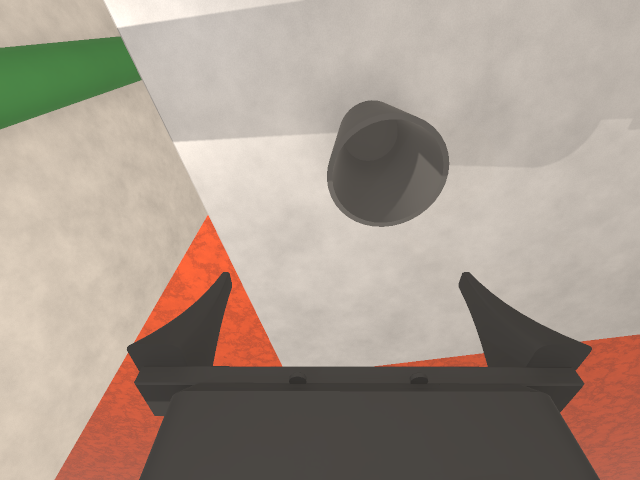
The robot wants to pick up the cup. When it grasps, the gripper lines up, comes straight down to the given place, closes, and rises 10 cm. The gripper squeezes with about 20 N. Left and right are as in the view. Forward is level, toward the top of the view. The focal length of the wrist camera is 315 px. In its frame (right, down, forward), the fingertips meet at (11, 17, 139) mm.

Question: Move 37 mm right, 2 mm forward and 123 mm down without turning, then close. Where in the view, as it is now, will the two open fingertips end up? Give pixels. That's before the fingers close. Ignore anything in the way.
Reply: (317, 166) and (451, 166)

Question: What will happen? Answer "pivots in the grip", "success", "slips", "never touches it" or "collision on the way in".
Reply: success

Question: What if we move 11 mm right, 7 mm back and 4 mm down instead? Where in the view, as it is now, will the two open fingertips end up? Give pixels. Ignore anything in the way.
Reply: (257, 284) and (476, 284)

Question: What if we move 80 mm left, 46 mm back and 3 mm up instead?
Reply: (90, 348) and (284, 349)

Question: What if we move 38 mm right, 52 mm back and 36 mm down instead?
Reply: (317, 302) and (478, 302)

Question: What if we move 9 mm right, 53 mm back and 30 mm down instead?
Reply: (271, 310) and (435, 310)
